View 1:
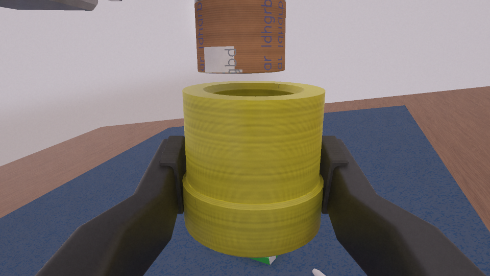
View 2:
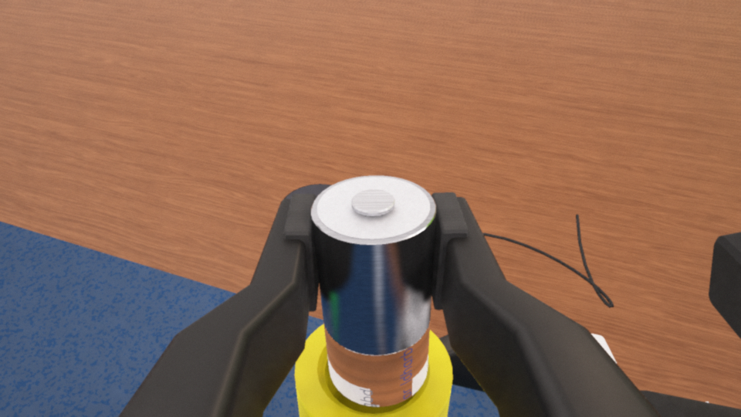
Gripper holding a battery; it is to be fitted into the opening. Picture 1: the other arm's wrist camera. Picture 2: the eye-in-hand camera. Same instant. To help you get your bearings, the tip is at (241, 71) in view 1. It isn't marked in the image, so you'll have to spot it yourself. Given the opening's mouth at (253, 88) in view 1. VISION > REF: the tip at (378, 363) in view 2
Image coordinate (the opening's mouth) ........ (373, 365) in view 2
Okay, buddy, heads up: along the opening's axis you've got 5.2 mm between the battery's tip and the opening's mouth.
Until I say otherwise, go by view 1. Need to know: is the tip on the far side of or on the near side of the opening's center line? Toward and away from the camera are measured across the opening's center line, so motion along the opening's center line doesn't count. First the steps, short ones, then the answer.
View 1: tip at (241, 71), opening at (253, 88)
View 2: tip at (378, 363), opening at (373, 365)
Let g be the gap along the axis, d the offset away from view 1's camera, and s the offset to the right in view 1
s ≈ -3.7 mm
In view 1 it looks 5.0 mm out along the axis: 0.99 g + 0.13 d = 5.0
In view 2 it looks 1.2 mm across the axis (right is positive): -1.0 d + 0.02 s = 1.2
Solving: g = 5.2 mm, d = -1.3 mm
=> near side
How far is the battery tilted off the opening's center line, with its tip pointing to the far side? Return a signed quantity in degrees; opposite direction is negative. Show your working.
If it were straight, the battery would be seen about 85° from end-on
It's seen about 87° from end-on
Its rear end leans 87 - 85 = 2° to the far side, so its tip points to the near side
=> -2
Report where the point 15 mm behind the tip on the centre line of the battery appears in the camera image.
(240, 18)
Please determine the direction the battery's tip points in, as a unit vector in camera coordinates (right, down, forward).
[0.02, 0.97, 0.25]
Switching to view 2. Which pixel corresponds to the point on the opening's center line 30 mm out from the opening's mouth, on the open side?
(374, 282)
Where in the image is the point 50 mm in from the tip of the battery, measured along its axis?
(373, 205)
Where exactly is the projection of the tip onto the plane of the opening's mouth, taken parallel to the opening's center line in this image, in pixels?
(378, 376)
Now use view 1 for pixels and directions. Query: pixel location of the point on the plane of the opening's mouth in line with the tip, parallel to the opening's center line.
(241, 89)
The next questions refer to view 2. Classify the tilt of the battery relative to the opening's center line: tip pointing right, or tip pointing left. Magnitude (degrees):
right, 2°
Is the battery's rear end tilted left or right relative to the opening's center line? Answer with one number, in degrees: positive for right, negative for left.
-2
